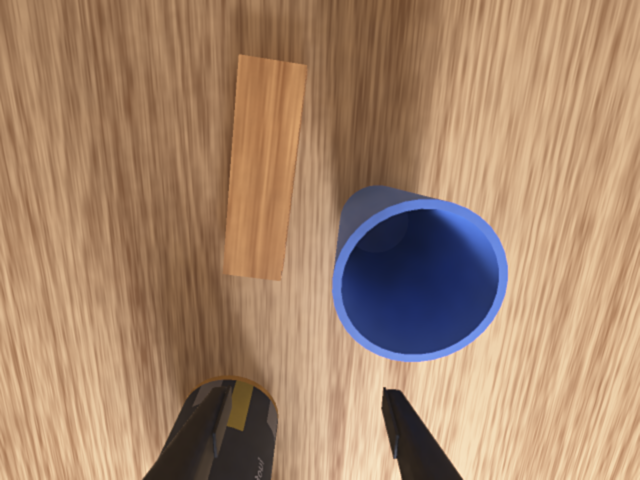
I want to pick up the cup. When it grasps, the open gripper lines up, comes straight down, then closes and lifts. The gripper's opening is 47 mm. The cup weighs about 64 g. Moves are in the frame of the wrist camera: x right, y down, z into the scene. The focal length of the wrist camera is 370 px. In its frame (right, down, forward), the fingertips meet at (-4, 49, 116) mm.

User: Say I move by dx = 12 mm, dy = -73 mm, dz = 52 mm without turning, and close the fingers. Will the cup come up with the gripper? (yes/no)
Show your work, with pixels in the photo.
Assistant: Open fingertips: (285, 185) and (389, 188)
Their height above the table: 71 mm
Way in: a finger hits the cup at (410, 201).
Answer: no

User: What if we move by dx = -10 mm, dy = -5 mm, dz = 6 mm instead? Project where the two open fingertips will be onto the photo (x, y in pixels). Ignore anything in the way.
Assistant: (204, 370) and (347, 372)
